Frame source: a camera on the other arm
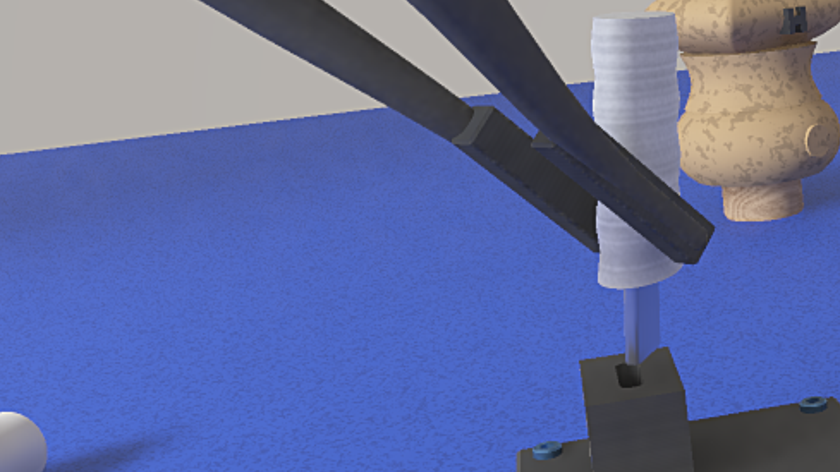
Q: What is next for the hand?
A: Tilt the gripped fitting's upper end 5 degrees left, pivoting on its lower end. Roll it 25 degrees counterclockwise, as seen from its upper end. Move the gripped fitting 3 mm left. Then slide it straight in.
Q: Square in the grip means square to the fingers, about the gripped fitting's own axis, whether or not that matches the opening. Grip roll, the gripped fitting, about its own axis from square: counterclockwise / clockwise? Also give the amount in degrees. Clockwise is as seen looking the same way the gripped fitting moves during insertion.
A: 31 degrees counterclockwise
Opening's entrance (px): [629, 374]
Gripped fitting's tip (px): [643, 354]
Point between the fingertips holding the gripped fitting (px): [653, 240]
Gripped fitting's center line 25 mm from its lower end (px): [639, 203]
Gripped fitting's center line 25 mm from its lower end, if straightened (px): [626, 204]
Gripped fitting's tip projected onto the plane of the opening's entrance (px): [645, 372]
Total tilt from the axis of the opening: 5 degrees
